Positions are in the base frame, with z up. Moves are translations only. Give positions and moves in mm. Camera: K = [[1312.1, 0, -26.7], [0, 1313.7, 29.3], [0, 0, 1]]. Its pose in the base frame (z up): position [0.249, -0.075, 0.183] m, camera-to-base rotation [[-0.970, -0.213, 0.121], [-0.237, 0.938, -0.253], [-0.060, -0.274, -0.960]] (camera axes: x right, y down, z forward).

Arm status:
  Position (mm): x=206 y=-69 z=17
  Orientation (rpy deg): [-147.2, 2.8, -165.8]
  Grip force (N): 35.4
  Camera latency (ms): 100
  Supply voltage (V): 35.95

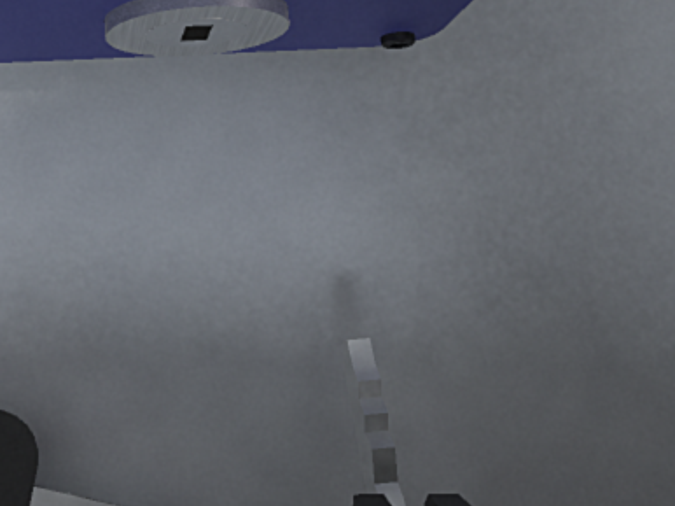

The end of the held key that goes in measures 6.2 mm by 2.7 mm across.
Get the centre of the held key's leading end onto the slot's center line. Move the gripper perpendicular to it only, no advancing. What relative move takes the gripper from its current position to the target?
x=17 y=5 z=12
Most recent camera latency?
100 ms
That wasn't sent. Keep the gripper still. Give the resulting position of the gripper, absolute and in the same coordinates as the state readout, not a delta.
x=206 y=-69 z=17
